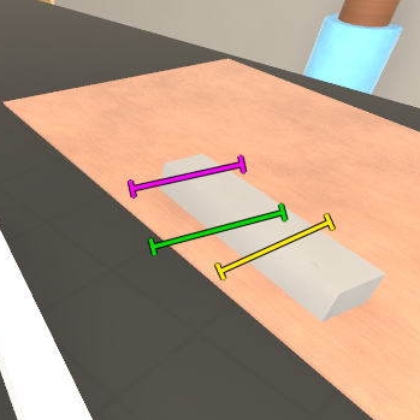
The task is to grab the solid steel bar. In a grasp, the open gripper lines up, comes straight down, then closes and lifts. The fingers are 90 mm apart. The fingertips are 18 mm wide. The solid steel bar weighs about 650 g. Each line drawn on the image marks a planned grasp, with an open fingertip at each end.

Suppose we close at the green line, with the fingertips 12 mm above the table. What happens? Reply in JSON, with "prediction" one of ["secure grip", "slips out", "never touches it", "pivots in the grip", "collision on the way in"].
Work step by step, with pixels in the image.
Open fingertips: [152, 246] and [283, 212]
Way in: clear.
The fingers overlap it by 8 mm from their tips.
Width at the pads: 31 mm
Once gripped, the pads press on it head-on.
Weight: about 650 g
Center of mass: [252, 223], 1 mm horizontally from the middle of where it's gripped
The pads can hold that.
Answer: {"prediction": "secure grip"}
